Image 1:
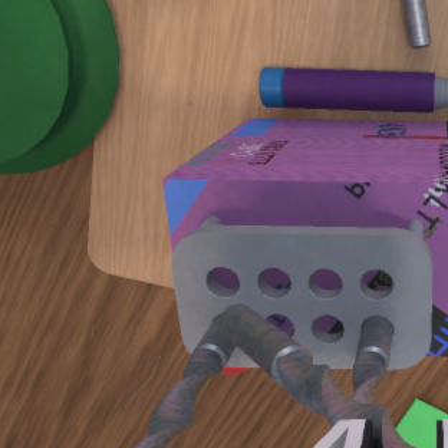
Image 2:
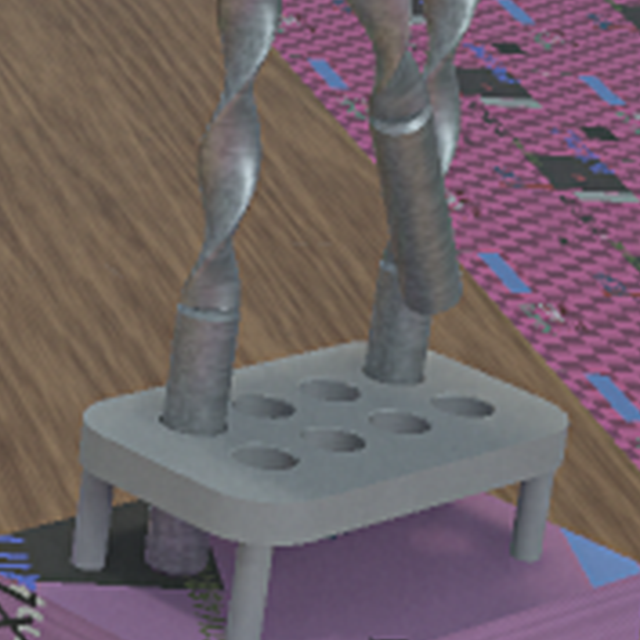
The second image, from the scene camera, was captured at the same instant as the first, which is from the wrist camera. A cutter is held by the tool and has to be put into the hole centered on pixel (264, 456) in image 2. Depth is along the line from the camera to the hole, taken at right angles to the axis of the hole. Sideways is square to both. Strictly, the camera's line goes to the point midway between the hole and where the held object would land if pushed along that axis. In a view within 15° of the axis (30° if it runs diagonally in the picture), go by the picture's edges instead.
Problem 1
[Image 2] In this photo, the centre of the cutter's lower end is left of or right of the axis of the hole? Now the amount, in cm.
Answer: 2.11 cm right
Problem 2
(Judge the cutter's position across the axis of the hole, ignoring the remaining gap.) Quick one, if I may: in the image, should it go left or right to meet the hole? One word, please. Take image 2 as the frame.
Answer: left
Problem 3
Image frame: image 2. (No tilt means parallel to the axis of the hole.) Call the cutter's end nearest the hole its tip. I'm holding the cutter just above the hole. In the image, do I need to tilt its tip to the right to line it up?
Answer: No
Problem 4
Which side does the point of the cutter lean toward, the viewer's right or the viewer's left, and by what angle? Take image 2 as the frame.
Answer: The viewer's right, 12.9°
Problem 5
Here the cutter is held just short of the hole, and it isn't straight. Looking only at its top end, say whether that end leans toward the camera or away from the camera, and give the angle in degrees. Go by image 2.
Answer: Toward the camera, 32.0°
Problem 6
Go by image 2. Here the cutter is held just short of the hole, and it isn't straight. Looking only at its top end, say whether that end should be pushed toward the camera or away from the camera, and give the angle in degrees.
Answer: Away from the camera, 32.0°
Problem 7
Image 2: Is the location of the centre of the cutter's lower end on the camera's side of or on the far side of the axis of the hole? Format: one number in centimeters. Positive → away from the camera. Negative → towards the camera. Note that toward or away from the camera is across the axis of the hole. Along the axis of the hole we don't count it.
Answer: 2.85
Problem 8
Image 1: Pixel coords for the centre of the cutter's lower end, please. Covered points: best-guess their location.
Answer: (236, 320)
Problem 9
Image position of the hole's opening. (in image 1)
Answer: (376, 285)
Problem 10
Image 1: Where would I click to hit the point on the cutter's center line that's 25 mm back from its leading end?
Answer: (267, 346)
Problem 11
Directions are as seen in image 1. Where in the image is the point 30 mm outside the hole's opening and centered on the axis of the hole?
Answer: (366, 335)
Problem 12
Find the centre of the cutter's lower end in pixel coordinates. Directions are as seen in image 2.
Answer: (432, 294)
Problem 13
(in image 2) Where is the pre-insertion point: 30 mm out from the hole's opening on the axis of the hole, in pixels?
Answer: (292, 262)
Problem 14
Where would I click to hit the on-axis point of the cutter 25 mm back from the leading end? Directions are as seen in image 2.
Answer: (412, 184)
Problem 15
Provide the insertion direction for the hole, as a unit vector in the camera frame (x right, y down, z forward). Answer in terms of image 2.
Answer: [-0.14, 0.94, 0.30]
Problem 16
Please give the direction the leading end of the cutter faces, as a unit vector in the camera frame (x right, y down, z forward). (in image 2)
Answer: [0.11, 0.65, 0.75]
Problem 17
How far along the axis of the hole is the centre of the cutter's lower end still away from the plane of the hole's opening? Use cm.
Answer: 1.87 cm
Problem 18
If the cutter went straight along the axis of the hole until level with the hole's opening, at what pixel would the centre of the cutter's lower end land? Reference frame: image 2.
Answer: (415, 410)
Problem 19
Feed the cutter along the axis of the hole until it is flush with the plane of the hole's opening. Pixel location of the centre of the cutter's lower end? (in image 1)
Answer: (253, 290)
